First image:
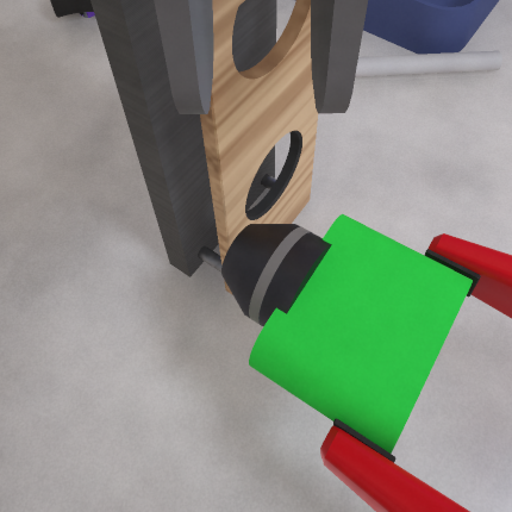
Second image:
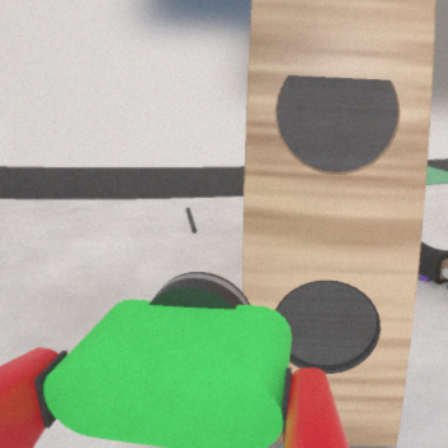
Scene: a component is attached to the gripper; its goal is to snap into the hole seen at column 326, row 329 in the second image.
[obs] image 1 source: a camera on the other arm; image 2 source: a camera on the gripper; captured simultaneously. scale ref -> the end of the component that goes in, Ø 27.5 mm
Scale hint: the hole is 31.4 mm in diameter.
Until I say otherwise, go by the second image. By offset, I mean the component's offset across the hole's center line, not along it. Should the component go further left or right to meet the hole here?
right

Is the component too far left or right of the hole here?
left

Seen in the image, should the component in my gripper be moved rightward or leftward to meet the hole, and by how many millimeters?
Rightward, 34.4 mm

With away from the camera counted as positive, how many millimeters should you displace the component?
4.5 mm

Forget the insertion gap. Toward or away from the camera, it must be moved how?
Away from the camera

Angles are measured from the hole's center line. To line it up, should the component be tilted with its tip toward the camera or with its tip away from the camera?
Tilt it 2° with its tip toward the camera.

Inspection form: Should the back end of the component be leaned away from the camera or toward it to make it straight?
The back end should be leaned 2° away from the camera.
